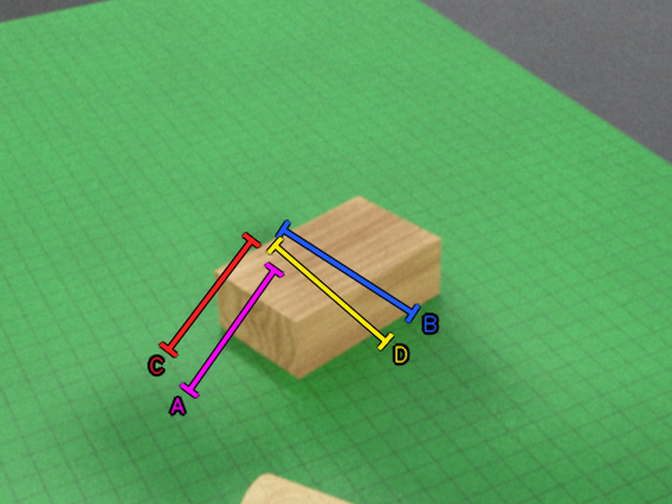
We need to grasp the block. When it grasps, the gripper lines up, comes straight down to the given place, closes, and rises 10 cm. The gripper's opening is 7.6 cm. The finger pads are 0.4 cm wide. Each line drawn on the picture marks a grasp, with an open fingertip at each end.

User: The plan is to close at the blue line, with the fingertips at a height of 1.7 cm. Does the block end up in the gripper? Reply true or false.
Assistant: true
